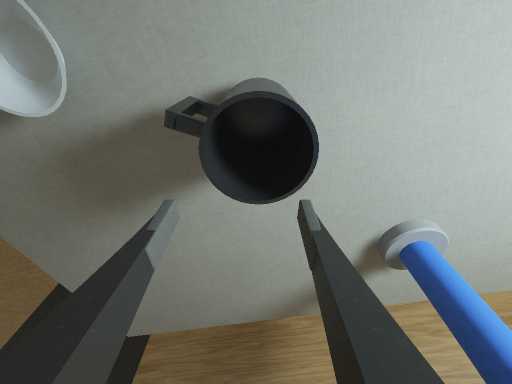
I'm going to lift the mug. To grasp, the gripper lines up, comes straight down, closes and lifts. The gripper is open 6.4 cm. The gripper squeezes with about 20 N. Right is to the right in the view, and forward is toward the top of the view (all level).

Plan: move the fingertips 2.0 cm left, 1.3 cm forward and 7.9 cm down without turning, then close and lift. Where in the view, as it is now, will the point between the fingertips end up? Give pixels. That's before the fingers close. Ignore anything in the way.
(220, 136)

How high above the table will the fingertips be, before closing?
6.0 cm

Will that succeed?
Yes

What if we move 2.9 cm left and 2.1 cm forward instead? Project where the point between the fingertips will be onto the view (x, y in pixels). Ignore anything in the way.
(174, 173)

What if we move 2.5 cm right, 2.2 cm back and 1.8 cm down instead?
(279, 218)
